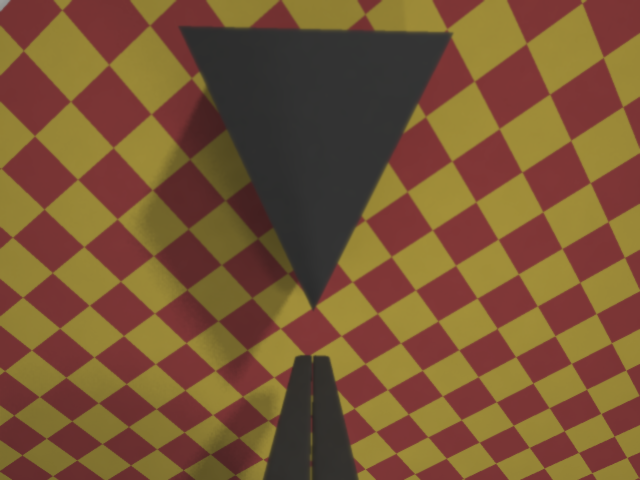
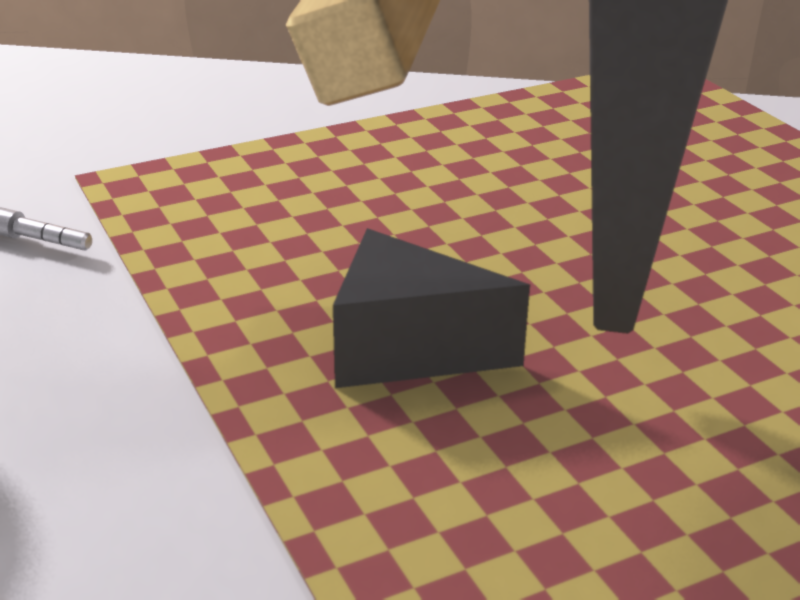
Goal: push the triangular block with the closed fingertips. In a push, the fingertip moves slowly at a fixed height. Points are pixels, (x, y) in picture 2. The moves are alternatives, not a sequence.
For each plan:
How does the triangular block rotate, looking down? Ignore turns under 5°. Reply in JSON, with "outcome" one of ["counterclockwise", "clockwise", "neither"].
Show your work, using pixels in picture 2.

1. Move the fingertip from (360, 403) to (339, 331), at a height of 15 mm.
Center of mass: (408, 312)
Looking along the push, its line passes 22 mm left of the center of mass.
Pushing on the left turns it clockwise.
Answer: {"outcome": "clockwise"}

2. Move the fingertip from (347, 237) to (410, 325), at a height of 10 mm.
Center of mass: (408, 312)
The line of the push goes through the center of mass.
The fingertip meets that side 41° from head-on, so it slides along it, and the force ends up right of the center of mass.
That turns it counterclockwise.
Answer: {"outcome": "counterclockwise"}

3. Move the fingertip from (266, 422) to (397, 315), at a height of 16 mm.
Center of mass: (408, 312)
Looking along the push, its line passes 1 mm left of the center of mass.
The fingertip meets that side 46° from head-on, so it slides along it, and the force ends up left of the center of mass.
That turns it clockwise.
Answer: {"outcome": "clockwise"}

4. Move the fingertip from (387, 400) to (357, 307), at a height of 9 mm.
Center of mass: (408, 312)
Looking along the push, its line passes 13 mm left of the center of mass.
Pushing on the left turns it clockwise.
Answer: {"outcome": "clockwise"}

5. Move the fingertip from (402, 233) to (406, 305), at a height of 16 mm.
Center of mass: (408, 312)
Looking along the push, its line passes 1 mm right of the center of mass.
The fingertip meets that side 35° from head-on, so it slides along it, and the force ends up right of the center of mass.
That turns it counterclockwise.
Answer: {"outcome": "counterclockwise"}

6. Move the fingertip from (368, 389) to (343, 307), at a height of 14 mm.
Center of mass: (408, 312)
Looking along the push, its line passes 18 mm left of the center of mass.
Pushing on the left turns it clockwise.
Answer: {"outcome": "clockwise"}

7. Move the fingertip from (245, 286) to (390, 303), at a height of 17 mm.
Center of mass: (408, 312)
The line of the push goes through the center of mass.
That leaves almost no lever to turn it.
Answer: {"outcome": "neither"}

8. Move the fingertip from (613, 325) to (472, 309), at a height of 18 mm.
Center of mass: (408, 312)
The line of the push goes through the center of mass.
That leaves almost no lever to turn it.
Answer: {"outcome": "neither"}
